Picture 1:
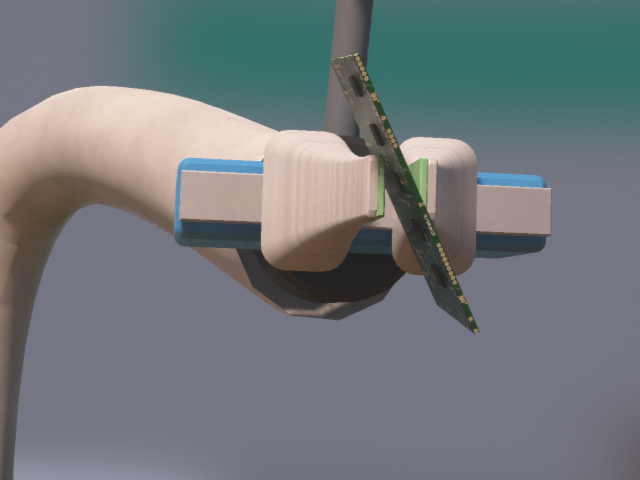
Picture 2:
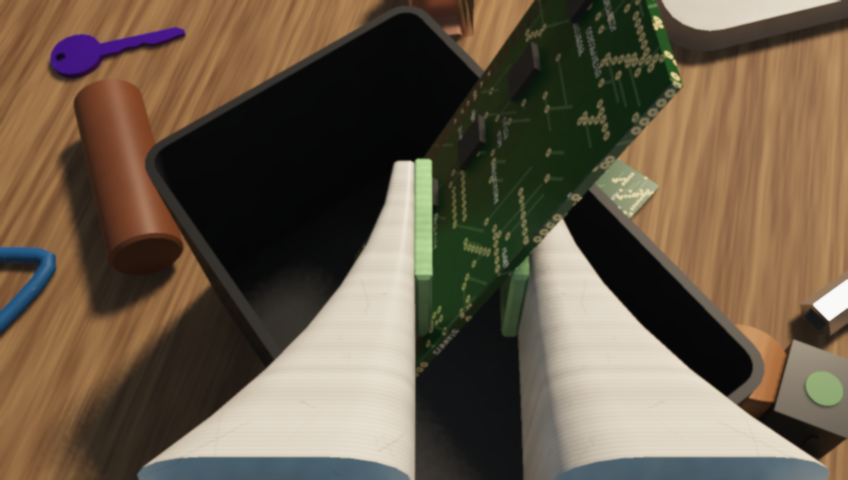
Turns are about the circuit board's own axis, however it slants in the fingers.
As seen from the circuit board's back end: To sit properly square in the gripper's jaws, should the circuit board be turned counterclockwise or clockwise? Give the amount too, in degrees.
counterclockwise, 28 degrees
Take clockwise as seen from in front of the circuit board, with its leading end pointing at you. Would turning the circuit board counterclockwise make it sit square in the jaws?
no
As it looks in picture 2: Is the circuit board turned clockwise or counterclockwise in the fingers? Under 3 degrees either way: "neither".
clockwise
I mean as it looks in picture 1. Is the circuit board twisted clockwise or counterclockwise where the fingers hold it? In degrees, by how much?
counterclockwise, 28 degrees
